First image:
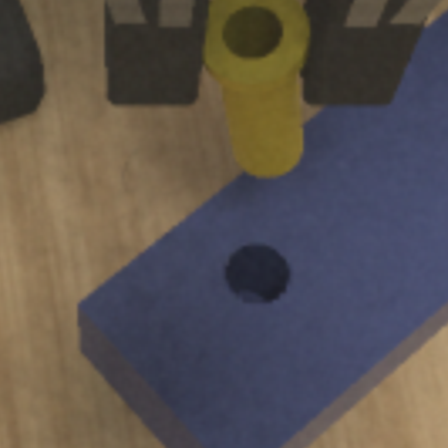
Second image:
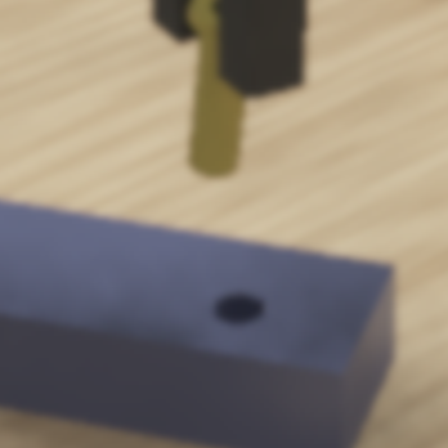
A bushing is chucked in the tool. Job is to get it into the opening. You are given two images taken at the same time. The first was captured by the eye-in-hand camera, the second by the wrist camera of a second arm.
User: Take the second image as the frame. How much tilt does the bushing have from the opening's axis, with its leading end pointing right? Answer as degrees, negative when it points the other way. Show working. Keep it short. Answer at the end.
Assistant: Leading end at (213, 162)
10 mm back along its center line: (219, 104)
If it were straight, that would be at (210, 100)
The difference has a component of 8.8 px right
At about 7.34 px/mm, that's 8.8 / 7.34 = 1.2 mm
Its top leans asin(1.2 / 10) = 7° that way, so its leading end points left
Final answer: -7
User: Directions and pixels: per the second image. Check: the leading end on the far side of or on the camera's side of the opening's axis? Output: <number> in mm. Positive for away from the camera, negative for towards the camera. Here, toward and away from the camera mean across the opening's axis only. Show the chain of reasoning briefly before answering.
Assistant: The second image: leading end at (213, 162), opening at (238, 307)
The first image: leading end at (267, 144), opening at (257, 272)
Let g be the gap along the axis, d the offset away from the second image's camera, and s the offset to the right in the second image
s ≈ -2.8 mm
In the second image it looks 20.3 mm out along the axis: 0.81 g + 0.58 d = 20.3
In the first image it looks -2.2 mm across the axis (right is positive): 0.97 d - 0.24 s = -2.2
Solving: g = 27.2 mm, d = -3.0 mm
Final answer: -3.0
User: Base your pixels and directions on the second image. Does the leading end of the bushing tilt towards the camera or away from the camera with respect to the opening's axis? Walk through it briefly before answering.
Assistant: Leading end at (213, 162)
10 mm back along its center line: (219, 104)
If it were straight, that would be at (210, 100)
The difference has a component of 3.9 px towards the camera
At about 3.73 px/mm, that's 3.9 / 3.73 = 1.0 mm
Its top leans asin(1.0 / 10) = 6° that way, so its leading end points away from the camera
Final answer: Away
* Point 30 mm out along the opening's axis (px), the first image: (284, 167)
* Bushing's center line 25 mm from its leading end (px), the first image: (253, 36)
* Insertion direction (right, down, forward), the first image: [0.00, 0.41, 0.91]
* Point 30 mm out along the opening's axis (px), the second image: (232, 133)
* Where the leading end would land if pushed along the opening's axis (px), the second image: (219, 320)
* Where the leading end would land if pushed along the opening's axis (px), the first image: (246, 242)
